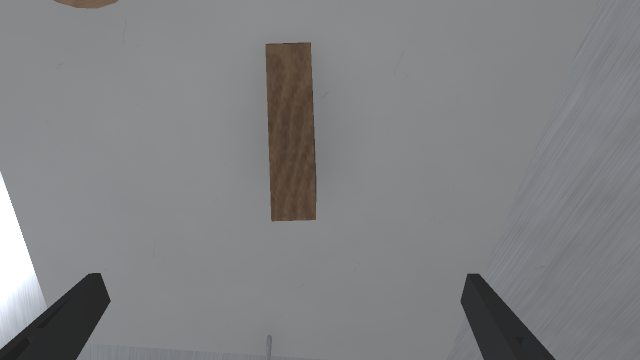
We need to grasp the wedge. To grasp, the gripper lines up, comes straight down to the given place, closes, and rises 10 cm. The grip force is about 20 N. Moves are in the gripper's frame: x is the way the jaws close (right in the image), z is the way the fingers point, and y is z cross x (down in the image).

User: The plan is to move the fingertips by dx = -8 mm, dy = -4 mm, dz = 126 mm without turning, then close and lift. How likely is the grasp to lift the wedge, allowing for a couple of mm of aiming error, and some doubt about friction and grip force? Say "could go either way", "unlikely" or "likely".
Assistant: likely

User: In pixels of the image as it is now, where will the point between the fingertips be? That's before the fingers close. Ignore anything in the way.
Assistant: (288, 130)

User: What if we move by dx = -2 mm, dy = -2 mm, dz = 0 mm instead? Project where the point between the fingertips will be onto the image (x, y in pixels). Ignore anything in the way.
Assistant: (278, 282)

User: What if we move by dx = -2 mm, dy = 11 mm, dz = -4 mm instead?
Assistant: (280, 324)

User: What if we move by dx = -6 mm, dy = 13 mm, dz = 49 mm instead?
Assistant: (282, 228)

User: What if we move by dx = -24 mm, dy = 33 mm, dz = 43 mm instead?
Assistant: (243, 272)
